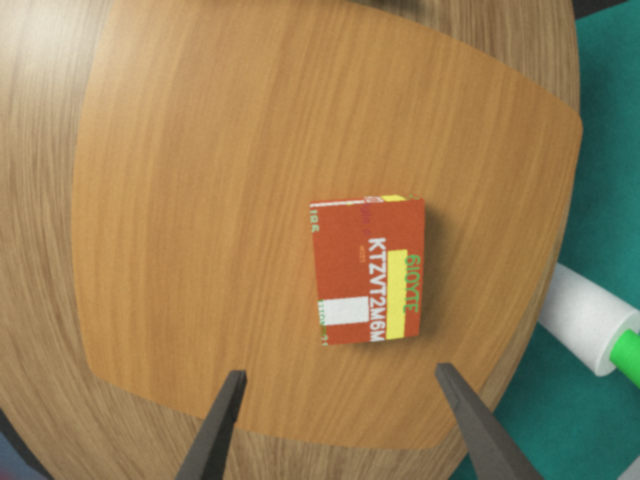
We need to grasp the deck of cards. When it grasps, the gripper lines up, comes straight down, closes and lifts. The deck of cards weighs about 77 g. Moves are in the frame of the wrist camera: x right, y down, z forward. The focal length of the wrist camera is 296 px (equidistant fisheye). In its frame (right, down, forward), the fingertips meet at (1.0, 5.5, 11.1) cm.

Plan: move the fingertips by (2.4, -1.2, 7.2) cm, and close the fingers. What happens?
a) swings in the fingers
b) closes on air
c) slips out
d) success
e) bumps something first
d

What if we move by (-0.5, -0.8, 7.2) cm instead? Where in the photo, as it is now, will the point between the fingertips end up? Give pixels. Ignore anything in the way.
(327, 314)

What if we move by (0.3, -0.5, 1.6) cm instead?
(348, 351)

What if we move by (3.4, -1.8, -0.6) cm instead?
(432, 335)
